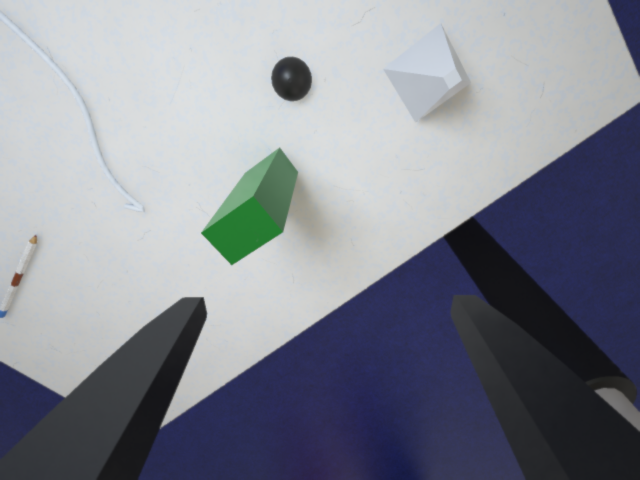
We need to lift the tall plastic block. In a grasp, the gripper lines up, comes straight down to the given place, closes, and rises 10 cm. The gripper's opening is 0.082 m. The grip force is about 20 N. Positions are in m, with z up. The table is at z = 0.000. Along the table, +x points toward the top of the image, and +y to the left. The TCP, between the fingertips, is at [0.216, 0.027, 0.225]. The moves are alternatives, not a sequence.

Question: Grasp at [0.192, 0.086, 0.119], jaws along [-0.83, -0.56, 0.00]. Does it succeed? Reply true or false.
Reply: true

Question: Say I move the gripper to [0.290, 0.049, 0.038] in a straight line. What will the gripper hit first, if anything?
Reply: Nothing

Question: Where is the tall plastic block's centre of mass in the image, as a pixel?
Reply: [259, 195]
